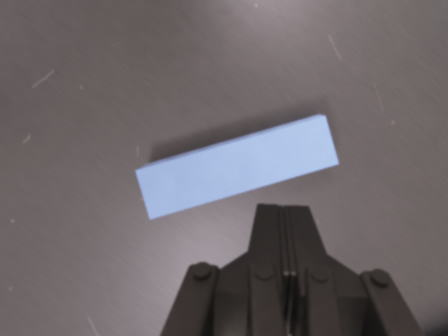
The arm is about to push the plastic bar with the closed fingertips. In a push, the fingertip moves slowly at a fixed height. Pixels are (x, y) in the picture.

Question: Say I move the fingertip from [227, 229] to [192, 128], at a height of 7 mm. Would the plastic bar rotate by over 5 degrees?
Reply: Yes
